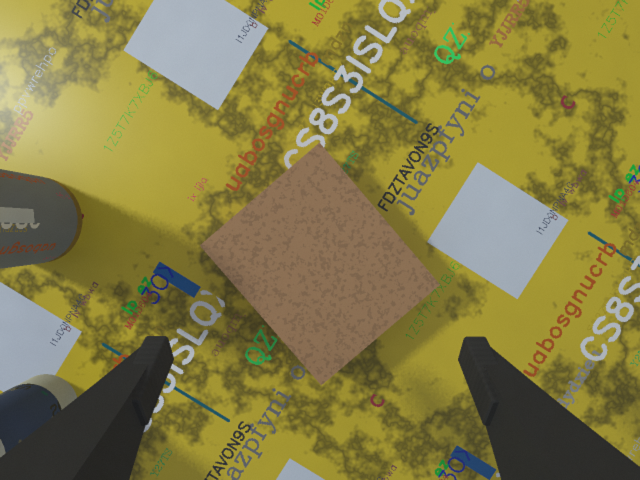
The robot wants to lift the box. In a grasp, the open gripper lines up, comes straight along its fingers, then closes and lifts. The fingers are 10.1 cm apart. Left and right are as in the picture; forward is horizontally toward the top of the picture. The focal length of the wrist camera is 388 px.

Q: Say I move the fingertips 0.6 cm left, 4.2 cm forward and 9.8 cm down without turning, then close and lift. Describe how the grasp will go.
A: A finger hits the box on the way in.
